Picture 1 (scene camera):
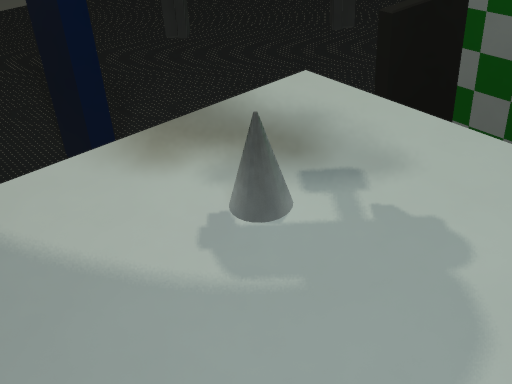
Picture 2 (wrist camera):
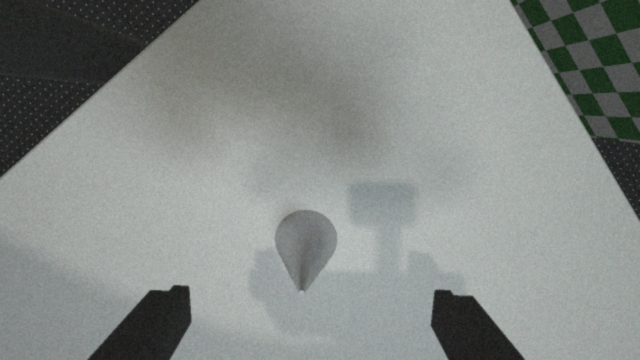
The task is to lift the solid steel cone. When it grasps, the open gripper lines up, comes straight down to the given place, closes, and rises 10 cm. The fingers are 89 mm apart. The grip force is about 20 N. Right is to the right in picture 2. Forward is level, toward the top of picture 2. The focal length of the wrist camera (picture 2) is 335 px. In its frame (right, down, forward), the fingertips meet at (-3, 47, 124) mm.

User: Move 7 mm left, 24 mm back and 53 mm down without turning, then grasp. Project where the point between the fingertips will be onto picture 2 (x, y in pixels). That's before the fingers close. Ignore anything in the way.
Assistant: (300, 288)

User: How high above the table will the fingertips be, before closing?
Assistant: 63 mm

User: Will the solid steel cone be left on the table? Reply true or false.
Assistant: false

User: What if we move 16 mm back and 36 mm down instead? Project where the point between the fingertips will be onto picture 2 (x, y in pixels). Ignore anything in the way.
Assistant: (313, 292)

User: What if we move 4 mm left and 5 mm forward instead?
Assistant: (300, 293)
